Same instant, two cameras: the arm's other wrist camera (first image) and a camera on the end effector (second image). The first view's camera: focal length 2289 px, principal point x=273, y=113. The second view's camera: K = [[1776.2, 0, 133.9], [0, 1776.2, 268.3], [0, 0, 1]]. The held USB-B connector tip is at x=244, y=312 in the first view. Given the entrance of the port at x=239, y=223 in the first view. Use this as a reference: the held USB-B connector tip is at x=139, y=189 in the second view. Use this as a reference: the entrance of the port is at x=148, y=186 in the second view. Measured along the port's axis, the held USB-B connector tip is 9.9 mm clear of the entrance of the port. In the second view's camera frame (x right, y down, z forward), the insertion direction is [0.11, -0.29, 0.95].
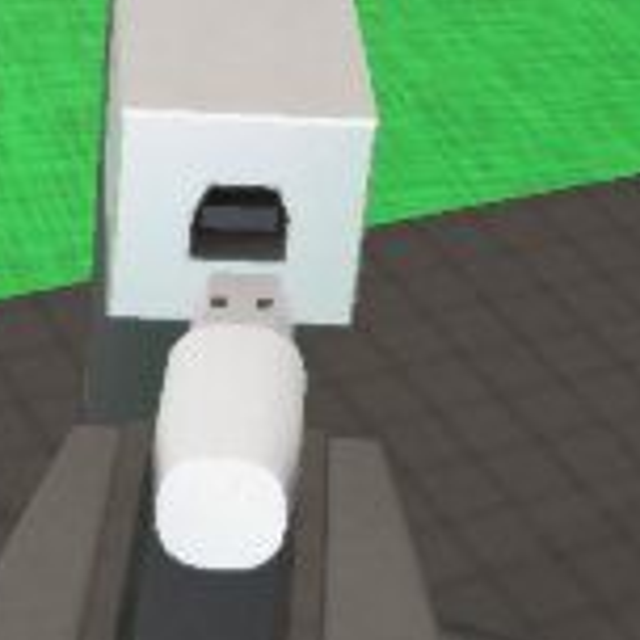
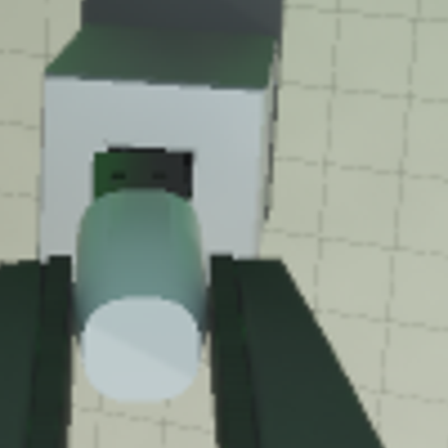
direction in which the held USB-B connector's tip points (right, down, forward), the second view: [0.00, -0.42, 0.91]
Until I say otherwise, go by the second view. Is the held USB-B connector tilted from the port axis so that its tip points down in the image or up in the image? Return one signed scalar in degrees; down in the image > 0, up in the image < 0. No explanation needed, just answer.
-8
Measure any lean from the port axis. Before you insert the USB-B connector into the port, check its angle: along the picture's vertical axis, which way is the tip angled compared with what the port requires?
Up
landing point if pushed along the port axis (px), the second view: x=149, y=164
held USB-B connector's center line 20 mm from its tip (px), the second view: x=140, y=286
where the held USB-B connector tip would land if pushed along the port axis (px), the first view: x=237, y=245
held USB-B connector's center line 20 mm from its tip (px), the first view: x=229, y=435
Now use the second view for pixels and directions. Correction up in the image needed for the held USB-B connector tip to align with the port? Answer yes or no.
no
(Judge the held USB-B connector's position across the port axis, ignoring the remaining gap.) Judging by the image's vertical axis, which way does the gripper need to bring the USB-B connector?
Down
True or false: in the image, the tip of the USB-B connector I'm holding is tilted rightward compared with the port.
False
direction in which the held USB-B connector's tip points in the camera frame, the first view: [0.04, -0.36, 0.93]
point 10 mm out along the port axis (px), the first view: x=246, y=290
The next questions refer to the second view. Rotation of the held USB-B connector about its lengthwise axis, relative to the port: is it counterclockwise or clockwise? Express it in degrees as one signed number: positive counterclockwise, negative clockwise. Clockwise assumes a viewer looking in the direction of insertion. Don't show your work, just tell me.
3
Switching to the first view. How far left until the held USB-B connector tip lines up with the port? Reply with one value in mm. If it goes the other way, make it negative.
-0.4
